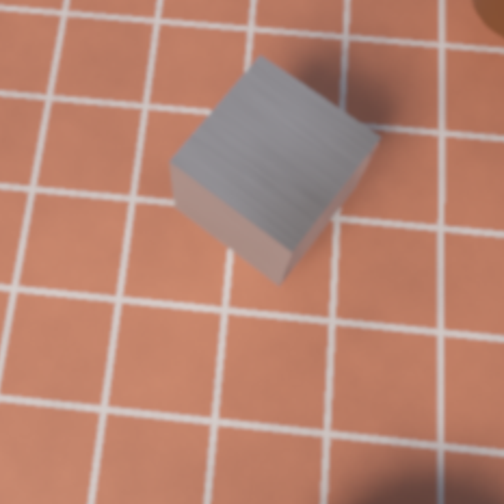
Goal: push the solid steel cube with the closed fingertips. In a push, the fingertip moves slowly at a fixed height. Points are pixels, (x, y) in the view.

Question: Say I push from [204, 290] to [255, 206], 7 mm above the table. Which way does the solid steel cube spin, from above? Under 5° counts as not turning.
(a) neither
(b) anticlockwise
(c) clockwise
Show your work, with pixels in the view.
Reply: In the view, it goes mostly up.
The center of mass is at [270, 174]. Projected to the push's height, it's at [266, 190].
The push's line passes through the center of mass.
Pushing up, through the center of mass, slides it with almost no turn.
Answer: a
